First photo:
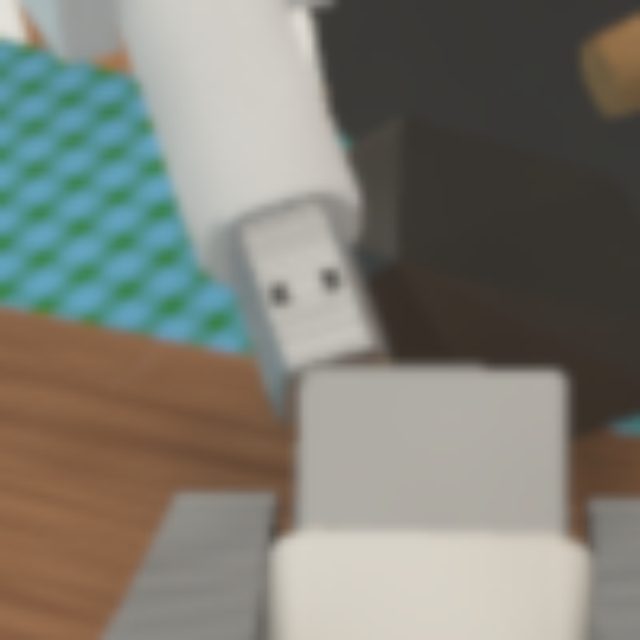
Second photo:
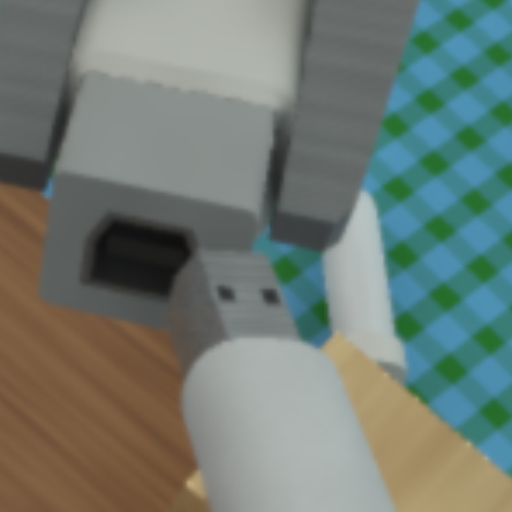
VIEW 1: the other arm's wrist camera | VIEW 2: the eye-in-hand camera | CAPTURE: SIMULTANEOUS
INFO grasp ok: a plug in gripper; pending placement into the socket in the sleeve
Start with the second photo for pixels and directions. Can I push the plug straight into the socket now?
No. Tilt the plug's back end 19° left and 9° away from the camera, pivoting on its tip. Roll it 4° counterclockwise, as seen from its back end. Shift the plug 7 mm left and 2 mm away from the camera. Then slide it straight in.
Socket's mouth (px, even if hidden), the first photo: (432, 448)
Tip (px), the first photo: (334, 387)
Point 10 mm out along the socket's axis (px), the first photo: (435, 332)
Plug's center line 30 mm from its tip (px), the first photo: (210, 37)
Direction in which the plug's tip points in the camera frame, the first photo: [0.30, 0.87, -0.39]
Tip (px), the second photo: (221, 285)
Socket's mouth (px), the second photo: (143, 258)
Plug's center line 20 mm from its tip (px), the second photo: (284, 463)
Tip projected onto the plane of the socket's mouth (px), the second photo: (226, 257)
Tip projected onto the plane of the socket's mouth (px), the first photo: (333, 424)
